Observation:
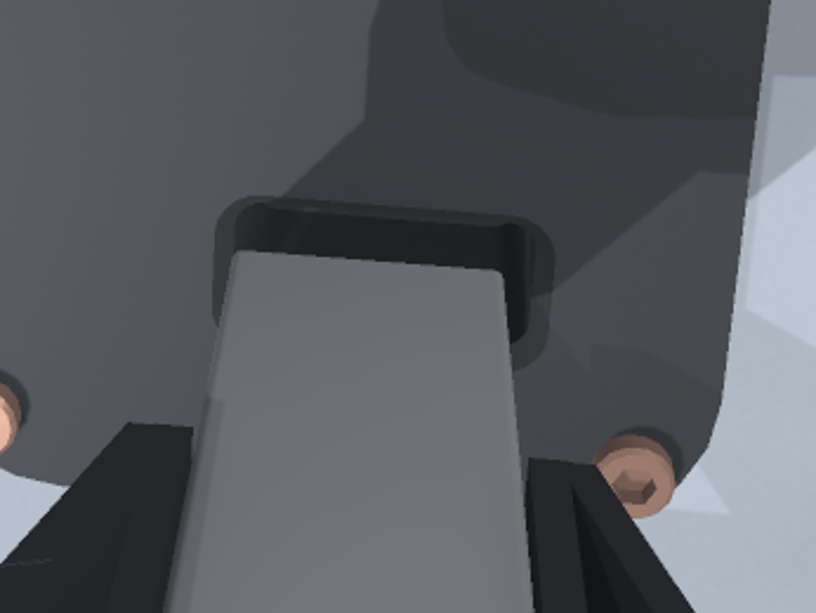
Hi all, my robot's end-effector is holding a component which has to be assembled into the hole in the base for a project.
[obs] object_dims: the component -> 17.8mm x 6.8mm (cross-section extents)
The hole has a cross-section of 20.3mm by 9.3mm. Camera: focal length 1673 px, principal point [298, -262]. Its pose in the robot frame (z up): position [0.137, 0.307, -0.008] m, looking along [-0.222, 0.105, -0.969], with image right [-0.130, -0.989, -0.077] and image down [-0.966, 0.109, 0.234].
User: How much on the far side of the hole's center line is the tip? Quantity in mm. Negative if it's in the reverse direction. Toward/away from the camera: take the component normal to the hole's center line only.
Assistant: 0.4
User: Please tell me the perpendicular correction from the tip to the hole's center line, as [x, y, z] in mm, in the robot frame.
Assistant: [0.2, -1.1, 0.0]
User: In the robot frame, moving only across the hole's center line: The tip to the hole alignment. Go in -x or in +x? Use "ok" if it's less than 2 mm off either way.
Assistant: ok
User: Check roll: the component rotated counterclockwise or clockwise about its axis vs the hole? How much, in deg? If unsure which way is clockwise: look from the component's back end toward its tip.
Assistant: 0°
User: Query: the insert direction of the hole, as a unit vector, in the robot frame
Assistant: [0.00, 0.00, -1.00]
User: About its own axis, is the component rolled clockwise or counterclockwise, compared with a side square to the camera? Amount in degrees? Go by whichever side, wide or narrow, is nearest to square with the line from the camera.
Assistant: Clockwise, 1°
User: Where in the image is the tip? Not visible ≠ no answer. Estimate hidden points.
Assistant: [364, 303]
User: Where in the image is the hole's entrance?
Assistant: [381, 284]
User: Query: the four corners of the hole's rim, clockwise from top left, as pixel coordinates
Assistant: [233, 209], [538, 234], [527, 358], [228, 332]
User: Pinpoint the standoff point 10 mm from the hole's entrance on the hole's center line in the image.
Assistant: [376, 373]
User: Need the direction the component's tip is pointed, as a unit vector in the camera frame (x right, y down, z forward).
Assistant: [0.07, -0.23, 0.97]
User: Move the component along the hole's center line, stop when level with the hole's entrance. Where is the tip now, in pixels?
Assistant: [366, 288]
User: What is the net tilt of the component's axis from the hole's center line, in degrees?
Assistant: 1°
